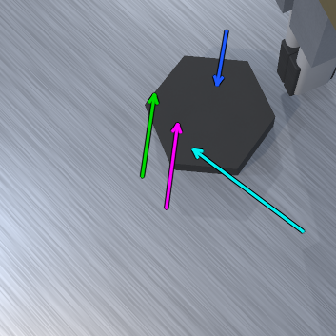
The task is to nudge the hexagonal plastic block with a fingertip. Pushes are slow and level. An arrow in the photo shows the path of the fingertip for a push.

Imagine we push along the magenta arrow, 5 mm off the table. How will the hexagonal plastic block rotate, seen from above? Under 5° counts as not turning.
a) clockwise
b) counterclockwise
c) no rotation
a
